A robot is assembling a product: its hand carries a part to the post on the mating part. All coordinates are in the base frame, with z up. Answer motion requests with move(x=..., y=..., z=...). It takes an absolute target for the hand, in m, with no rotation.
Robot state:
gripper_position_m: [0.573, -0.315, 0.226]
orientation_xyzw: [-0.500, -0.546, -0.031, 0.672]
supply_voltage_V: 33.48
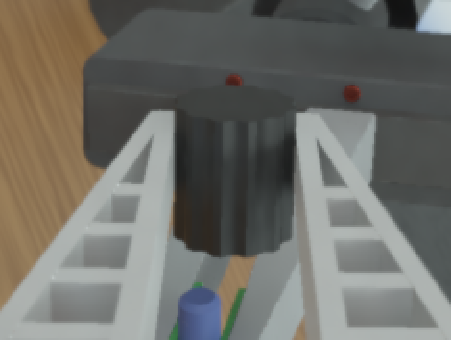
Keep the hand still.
move(x=0.573, y=-0.315, z=0.226)
